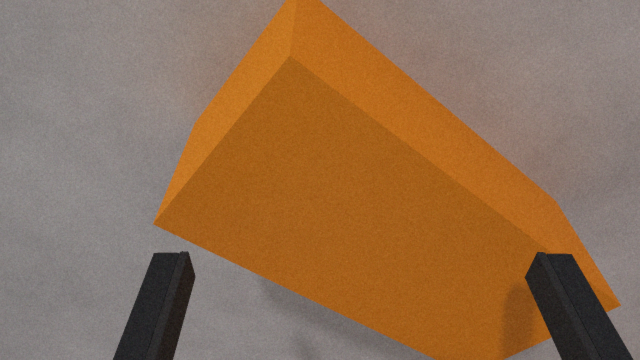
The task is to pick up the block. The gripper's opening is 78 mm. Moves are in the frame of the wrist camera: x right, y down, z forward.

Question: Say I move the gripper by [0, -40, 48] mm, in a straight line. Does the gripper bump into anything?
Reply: Yes.

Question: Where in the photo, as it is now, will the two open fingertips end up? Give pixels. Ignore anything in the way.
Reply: [233, 120] and [461, 121]

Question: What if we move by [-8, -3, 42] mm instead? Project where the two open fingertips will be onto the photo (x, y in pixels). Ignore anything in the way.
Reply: [207, 229] and [444, 230]

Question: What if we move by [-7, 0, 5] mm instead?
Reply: [170, 259] and [492, 260]

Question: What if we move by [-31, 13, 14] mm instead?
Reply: [91, 302] and [386, 303]

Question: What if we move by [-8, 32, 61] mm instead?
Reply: [221, 318] and [429, 318]

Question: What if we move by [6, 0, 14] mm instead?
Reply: [231, 252] and [526, 253]

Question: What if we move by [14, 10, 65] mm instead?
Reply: [278, 256] and [483, 257]

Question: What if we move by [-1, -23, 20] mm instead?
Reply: [209, 167] and [490, 168]
